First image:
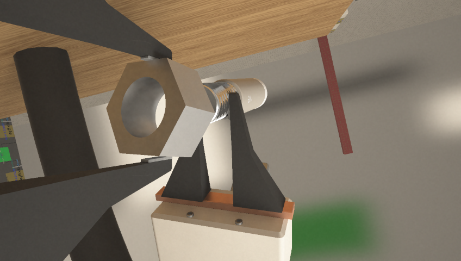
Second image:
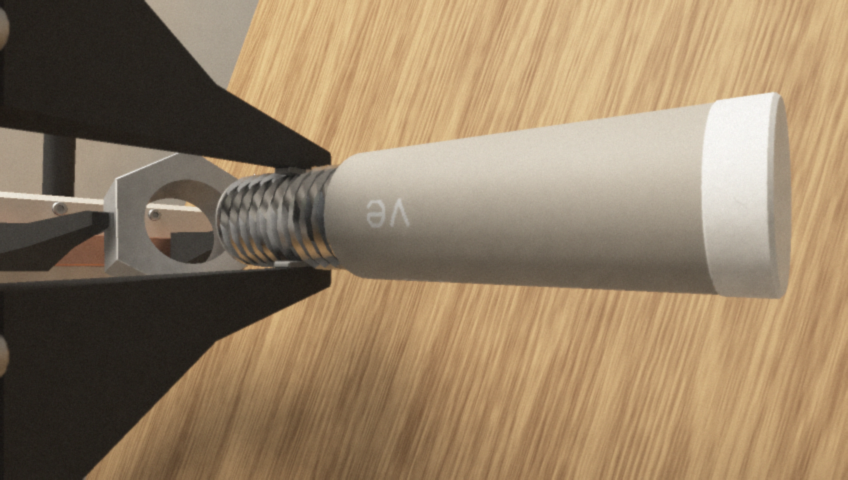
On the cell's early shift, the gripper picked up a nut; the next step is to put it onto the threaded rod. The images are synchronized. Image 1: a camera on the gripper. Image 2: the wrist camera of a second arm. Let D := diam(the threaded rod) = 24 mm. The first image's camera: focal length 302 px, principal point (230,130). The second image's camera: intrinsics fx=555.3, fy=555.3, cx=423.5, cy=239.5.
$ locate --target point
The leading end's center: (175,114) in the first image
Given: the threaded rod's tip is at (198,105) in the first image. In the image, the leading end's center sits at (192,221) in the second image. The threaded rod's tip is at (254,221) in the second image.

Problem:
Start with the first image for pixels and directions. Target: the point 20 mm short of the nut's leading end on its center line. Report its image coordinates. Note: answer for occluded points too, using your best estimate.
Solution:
(143,107)

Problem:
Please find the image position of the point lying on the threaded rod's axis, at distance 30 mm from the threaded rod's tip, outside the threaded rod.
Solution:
(170,111)

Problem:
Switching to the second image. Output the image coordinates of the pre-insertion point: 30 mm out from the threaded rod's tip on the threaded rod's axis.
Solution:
(191,224)

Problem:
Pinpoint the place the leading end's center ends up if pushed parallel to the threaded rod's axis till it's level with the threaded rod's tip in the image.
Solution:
(248,218)

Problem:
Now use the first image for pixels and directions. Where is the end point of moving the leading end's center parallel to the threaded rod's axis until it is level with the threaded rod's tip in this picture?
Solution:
(199,108)

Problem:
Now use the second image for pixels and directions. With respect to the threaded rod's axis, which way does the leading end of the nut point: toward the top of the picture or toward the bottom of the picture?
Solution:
Up

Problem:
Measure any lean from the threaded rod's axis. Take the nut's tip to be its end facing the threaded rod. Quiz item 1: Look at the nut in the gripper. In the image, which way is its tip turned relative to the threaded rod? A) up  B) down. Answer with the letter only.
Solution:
A

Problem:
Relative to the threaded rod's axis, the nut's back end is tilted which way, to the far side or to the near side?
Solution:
Far side

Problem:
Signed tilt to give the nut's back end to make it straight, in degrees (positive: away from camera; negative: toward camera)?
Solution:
-14°

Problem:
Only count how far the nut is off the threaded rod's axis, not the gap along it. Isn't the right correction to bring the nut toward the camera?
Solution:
No

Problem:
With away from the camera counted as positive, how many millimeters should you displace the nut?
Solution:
2 mm
